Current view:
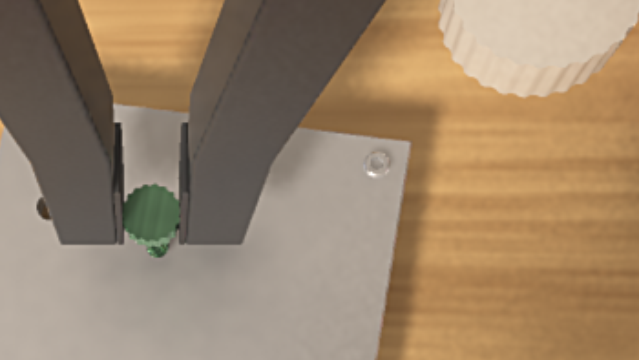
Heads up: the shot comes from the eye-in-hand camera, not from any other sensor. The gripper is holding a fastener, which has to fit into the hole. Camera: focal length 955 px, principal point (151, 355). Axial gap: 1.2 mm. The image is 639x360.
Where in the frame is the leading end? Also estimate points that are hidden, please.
(157, 247)

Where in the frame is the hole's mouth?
(50, 206)

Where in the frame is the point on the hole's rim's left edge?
(36, 207)

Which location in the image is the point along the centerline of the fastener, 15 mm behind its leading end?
(153, 222)

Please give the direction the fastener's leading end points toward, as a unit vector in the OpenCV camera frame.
[0.06, 0.16, 0.99]

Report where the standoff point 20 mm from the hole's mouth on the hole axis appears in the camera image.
(21, 169)

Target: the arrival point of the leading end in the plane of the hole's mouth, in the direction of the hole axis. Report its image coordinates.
(158, 249)

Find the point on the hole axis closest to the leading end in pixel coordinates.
(49, 204)

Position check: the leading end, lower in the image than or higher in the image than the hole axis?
lower

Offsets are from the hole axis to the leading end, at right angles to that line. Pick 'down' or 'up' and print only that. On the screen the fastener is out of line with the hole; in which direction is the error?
down

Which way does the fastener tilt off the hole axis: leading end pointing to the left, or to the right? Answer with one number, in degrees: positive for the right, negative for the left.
-4

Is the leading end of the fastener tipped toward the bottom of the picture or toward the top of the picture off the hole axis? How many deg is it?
0 degrees

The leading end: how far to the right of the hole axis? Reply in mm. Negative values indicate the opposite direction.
20.2

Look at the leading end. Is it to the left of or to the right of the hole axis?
right
